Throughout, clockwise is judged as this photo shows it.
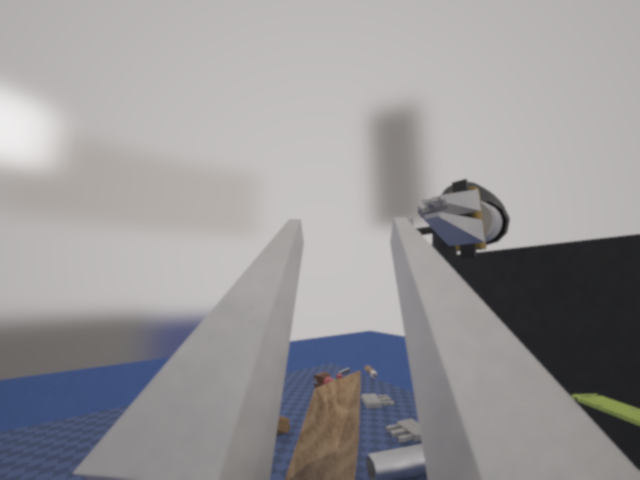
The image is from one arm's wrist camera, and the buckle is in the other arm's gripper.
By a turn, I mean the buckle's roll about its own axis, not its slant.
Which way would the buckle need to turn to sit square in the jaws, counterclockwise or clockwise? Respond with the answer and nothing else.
Clockwise

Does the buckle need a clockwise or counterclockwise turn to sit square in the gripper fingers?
Clockwise
